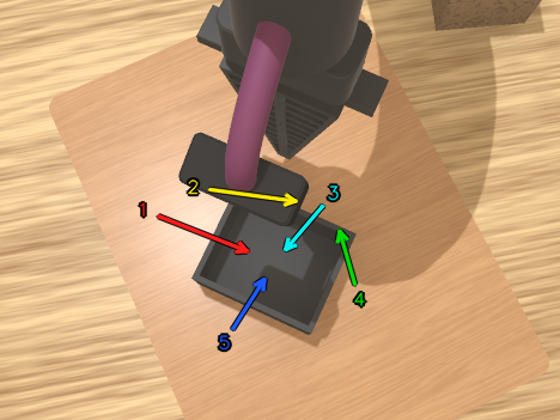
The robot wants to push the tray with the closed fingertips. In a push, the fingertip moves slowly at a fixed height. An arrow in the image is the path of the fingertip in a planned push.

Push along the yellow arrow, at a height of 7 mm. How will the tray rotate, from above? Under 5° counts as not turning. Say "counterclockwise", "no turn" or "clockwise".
clockwise
